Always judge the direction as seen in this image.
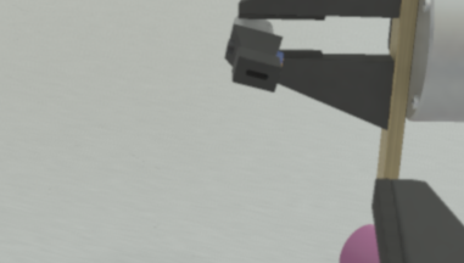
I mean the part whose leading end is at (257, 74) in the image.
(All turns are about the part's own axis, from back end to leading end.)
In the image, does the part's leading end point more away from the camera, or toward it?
toward
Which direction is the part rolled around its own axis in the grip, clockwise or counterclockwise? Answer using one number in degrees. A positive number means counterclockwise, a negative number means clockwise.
-14
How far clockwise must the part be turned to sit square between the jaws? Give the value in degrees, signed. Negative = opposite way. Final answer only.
-14
